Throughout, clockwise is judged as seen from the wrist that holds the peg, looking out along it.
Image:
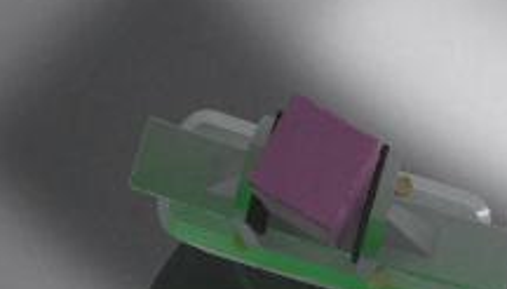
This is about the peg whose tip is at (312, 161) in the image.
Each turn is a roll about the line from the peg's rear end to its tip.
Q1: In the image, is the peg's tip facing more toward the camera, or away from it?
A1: toward
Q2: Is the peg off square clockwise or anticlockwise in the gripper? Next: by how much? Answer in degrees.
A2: 12° anticlockwise
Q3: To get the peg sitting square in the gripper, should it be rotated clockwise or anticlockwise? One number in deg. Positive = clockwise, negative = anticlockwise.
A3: 12
